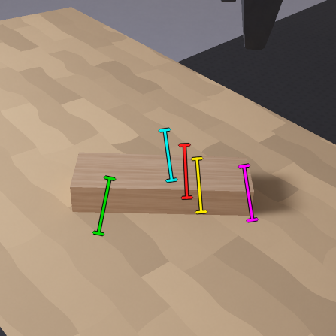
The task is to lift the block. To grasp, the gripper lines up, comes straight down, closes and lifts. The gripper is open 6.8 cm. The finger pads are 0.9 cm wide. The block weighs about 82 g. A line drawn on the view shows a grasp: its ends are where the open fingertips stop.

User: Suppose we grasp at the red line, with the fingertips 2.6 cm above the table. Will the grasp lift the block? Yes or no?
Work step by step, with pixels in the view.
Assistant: Open fingertips: (184, 145) and (186, 197)
Way in: clear.
Between the pads: nothing. They close 0.3 cm short of it.
Answer: No
